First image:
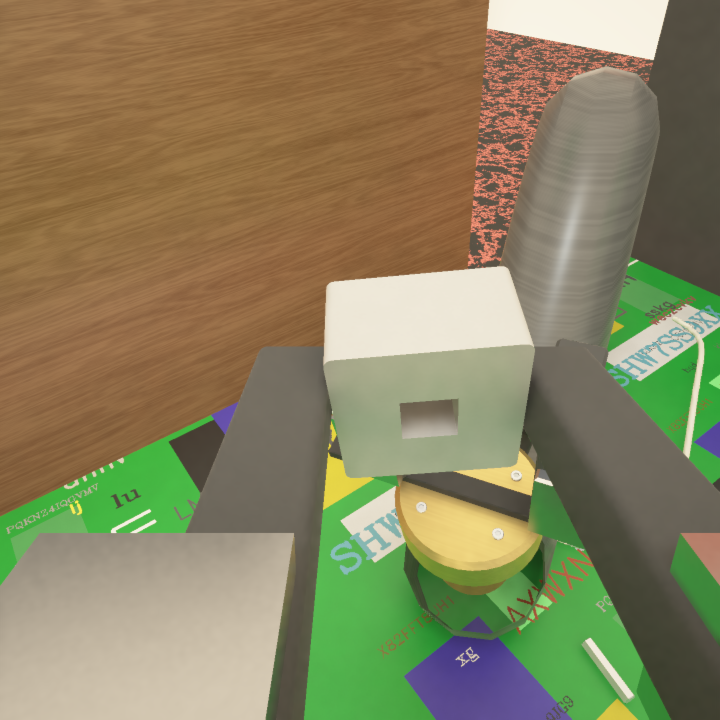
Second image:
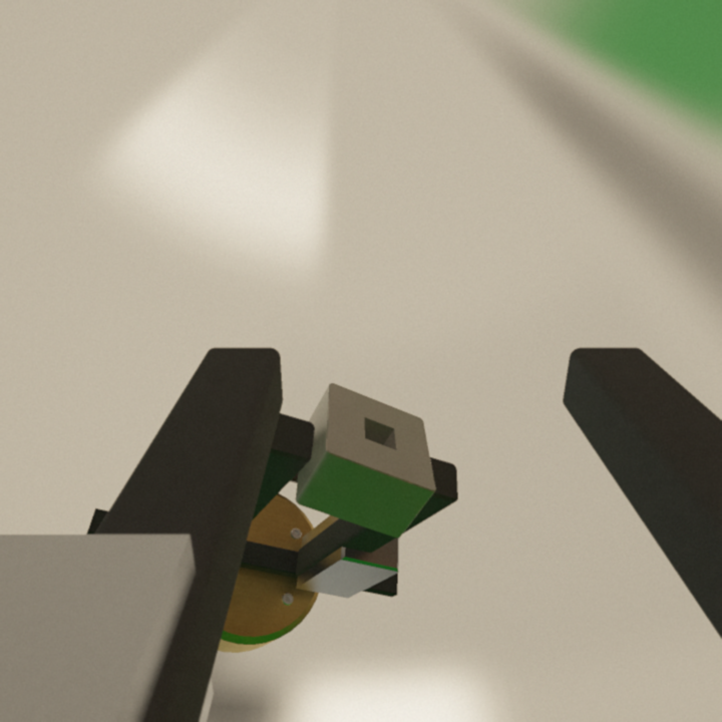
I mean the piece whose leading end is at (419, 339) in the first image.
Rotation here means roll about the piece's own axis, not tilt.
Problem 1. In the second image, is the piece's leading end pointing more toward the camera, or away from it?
Toward
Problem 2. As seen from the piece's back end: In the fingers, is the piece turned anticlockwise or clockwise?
Anticlockwise
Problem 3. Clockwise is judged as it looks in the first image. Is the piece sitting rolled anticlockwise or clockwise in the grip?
Anticlockwise
